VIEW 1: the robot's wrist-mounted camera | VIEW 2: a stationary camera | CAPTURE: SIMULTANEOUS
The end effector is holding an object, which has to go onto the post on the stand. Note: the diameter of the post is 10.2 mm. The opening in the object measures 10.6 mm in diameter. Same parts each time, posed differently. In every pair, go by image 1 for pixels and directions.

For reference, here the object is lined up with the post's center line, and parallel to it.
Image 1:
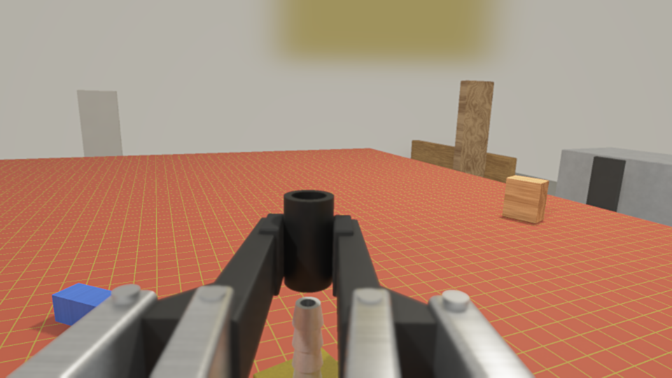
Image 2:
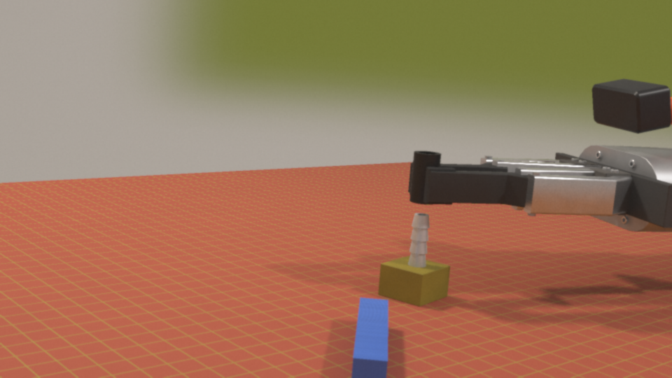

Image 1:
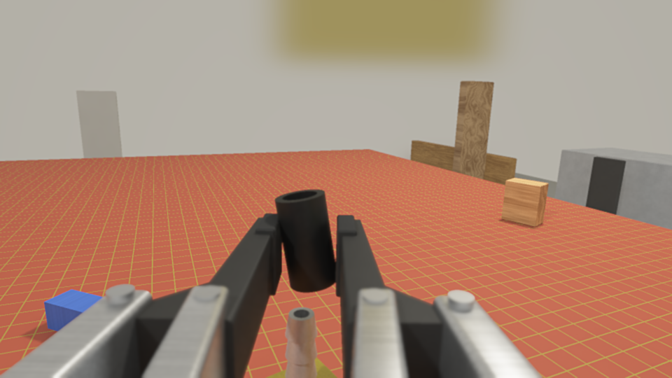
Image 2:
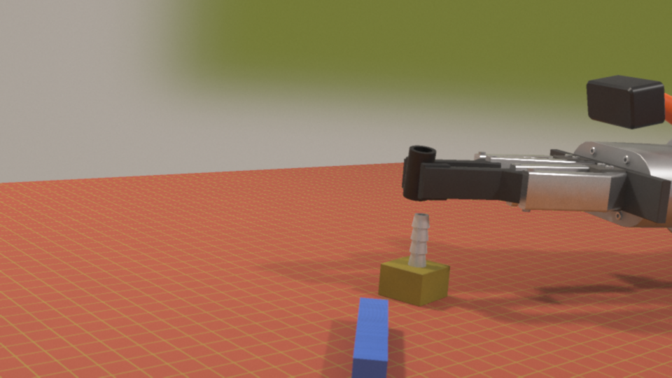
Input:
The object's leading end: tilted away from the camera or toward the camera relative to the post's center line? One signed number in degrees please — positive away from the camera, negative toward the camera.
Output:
-1.3
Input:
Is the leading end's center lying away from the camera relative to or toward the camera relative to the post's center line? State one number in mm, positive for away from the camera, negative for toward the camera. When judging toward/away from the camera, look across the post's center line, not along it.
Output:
2.8
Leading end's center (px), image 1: (314, 281)
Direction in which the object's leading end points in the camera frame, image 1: [0.14, 0.97, 0.21]

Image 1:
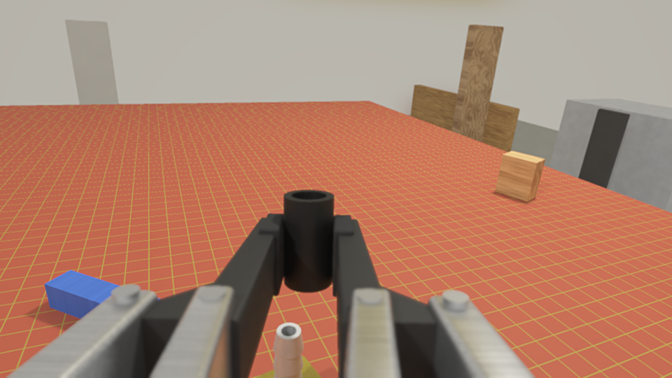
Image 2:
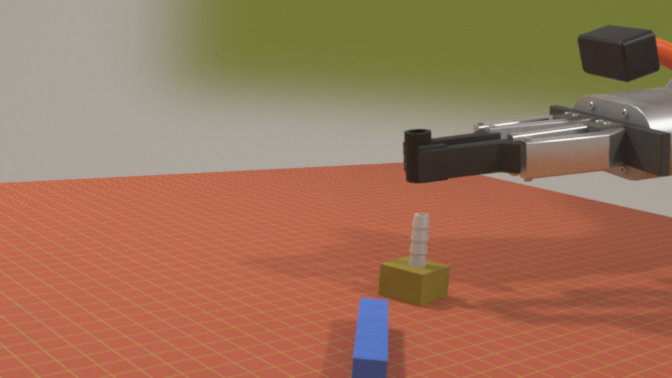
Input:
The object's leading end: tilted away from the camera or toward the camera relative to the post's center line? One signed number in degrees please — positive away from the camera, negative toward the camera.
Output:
-8.6
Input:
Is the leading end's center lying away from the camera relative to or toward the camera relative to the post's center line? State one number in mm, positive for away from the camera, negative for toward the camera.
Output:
0.6
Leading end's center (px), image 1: (308, 282)
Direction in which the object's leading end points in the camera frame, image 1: [-0.02, 0.97, 0.22]

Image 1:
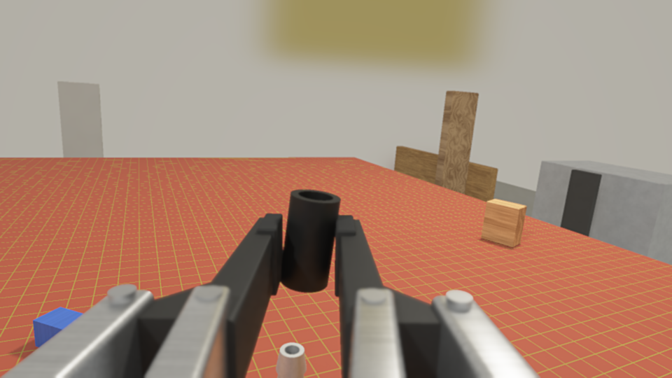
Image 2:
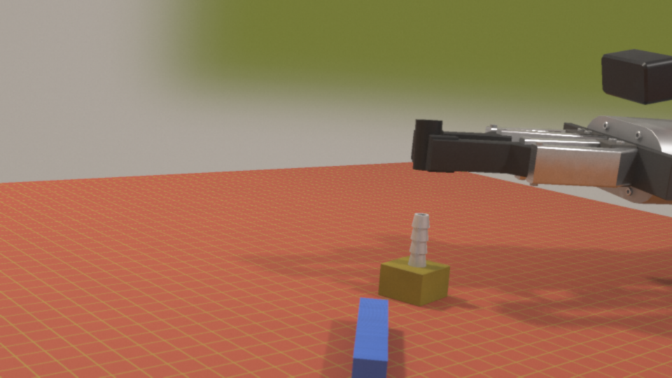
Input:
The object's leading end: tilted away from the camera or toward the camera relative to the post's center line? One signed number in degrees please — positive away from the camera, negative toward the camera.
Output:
0.0
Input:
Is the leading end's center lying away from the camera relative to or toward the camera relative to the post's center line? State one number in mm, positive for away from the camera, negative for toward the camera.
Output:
-1.3
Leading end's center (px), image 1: (303, 281)
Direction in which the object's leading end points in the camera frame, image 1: [-0.15, 0.97, 0.21]

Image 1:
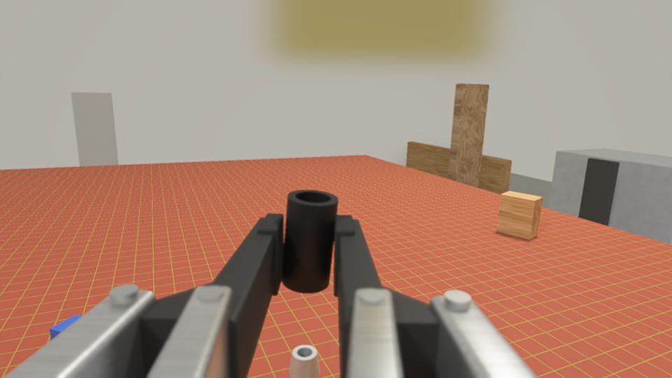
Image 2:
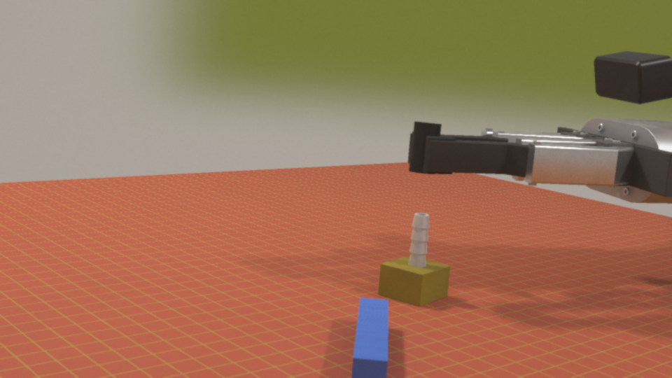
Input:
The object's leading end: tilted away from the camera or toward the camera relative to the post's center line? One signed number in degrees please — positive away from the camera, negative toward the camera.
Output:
3.6
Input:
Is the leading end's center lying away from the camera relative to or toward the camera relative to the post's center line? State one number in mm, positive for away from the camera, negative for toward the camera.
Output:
2.2
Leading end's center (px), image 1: (305, 281)
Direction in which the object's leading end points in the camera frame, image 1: [-0.10, 0.96, 0.28]

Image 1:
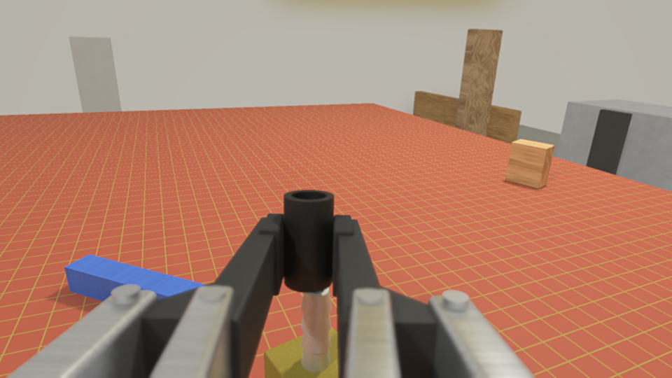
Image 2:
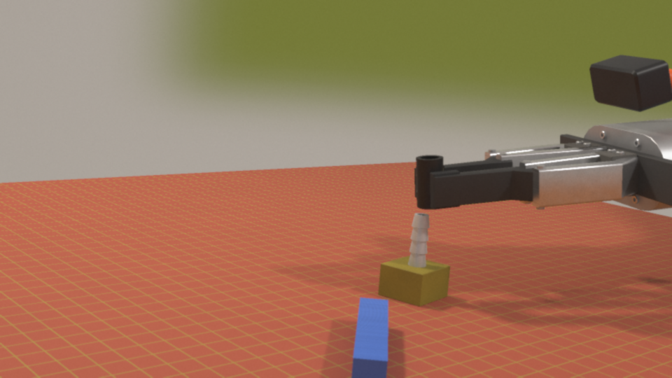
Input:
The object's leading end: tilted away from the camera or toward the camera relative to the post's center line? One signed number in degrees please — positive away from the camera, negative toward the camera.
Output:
-7.0
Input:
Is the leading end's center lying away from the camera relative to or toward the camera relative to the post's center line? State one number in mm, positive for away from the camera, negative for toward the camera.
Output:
-3.6
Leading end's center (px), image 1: (308, 282)
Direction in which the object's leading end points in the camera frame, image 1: [-0.02, 0.97, 0.22]
